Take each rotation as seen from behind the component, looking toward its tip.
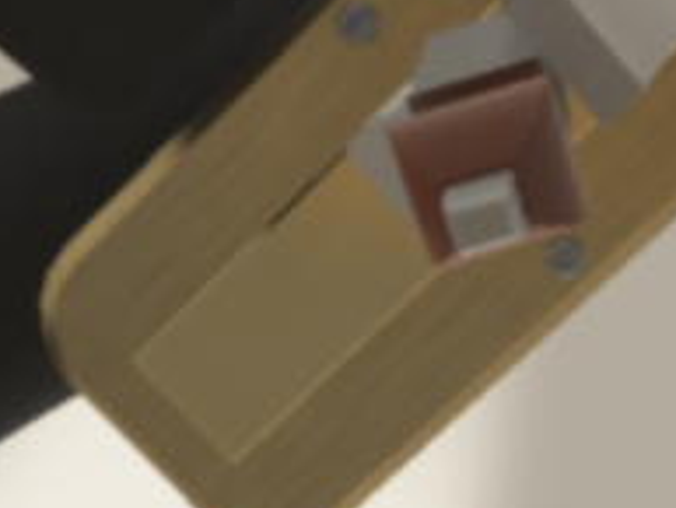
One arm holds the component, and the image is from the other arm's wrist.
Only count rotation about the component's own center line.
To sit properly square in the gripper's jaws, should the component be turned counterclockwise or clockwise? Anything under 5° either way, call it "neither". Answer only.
Clockwise
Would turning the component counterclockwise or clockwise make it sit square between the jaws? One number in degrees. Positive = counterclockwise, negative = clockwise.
-26
